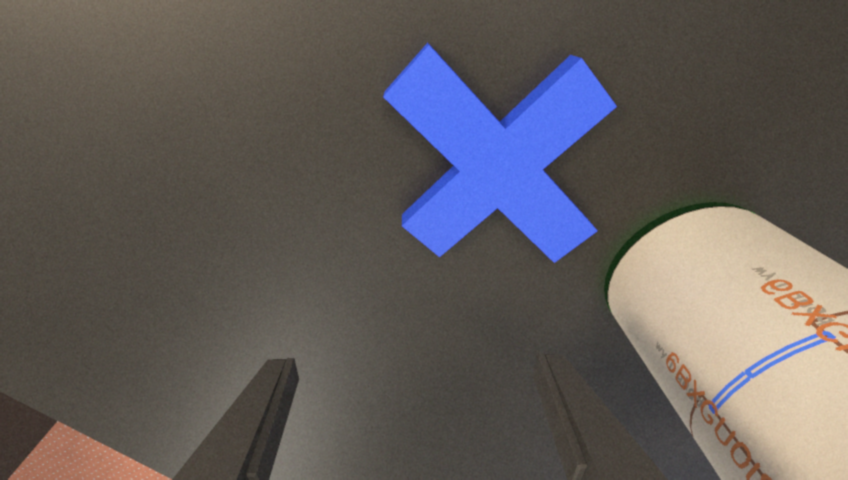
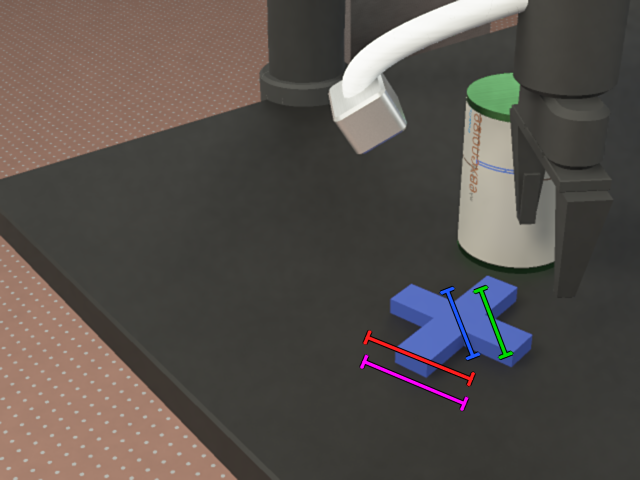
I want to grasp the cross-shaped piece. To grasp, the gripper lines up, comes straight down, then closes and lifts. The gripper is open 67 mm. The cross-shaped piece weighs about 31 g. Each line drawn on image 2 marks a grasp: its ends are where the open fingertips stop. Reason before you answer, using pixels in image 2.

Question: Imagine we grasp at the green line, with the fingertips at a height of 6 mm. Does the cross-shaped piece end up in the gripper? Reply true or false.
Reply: Open fingertips: [480, 289] and [505, 355]
Way in: a finger hits the cross-shaped piece at [487, 284].
Answer: false
